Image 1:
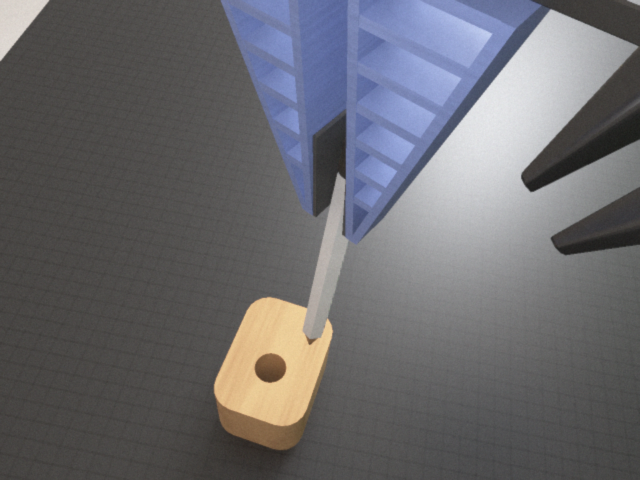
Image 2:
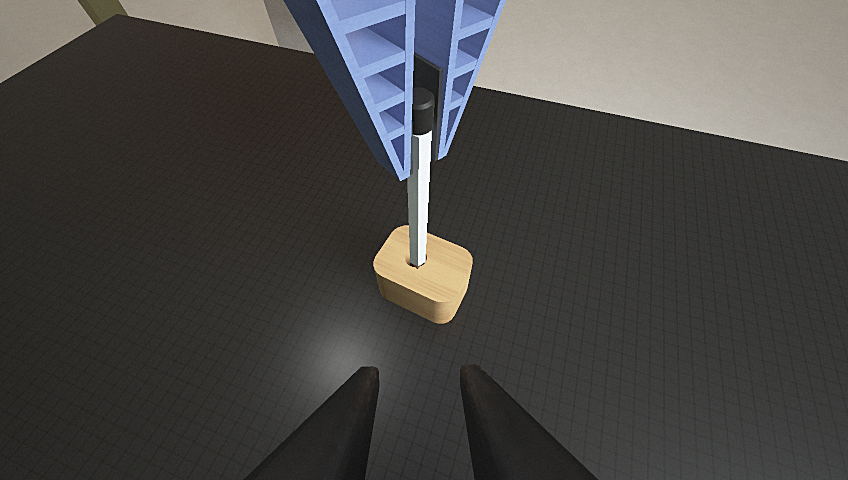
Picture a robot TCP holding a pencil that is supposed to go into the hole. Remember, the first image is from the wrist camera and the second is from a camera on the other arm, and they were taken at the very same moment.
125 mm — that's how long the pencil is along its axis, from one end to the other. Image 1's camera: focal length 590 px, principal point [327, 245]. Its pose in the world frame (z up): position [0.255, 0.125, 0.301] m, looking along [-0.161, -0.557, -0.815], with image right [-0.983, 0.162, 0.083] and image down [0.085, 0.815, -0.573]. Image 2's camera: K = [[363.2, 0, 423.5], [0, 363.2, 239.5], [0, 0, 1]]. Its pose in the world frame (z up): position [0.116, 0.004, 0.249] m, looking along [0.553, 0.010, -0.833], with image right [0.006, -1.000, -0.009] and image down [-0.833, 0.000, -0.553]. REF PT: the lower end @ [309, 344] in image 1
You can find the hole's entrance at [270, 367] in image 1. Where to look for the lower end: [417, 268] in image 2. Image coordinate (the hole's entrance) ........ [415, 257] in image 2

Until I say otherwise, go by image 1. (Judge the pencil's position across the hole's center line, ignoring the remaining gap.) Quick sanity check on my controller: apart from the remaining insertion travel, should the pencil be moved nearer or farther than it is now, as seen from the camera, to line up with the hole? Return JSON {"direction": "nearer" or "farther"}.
{"direction": "nearer"}

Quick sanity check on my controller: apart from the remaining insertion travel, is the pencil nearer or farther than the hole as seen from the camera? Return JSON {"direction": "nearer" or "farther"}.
{"direction": "farther"}

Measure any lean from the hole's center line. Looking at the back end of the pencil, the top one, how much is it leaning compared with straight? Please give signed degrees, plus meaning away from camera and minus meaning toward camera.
+2°

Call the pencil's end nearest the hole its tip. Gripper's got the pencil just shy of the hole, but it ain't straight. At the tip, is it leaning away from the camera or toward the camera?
Toward

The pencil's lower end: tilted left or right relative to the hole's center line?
Left

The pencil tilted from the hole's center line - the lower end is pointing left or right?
Left

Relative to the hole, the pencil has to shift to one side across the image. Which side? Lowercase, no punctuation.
left

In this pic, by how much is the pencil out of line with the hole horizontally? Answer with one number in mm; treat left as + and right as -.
-17.3 mm

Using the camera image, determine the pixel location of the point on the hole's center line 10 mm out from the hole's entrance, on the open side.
[270, 359]

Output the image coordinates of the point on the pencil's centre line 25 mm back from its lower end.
[316, 316]

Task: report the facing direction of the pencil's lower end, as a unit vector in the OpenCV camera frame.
[-0.14, 0.60, 0.79]

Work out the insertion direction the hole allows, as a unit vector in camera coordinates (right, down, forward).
[-0.08, 0.57, 0.82]

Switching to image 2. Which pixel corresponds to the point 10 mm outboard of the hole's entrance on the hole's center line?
[415, 249]

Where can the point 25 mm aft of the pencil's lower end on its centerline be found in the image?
[417, 248]

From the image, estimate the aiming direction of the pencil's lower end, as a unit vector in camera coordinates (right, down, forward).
[-0.02, 0.50, 0.87]

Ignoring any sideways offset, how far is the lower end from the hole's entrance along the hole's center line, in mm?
17.4 mm

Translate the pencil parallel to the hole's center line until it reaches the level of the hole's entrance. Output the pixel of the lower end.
[418, 281]

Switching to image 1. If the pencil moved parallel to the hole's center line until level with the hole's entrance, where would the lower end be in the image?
[307, 359]
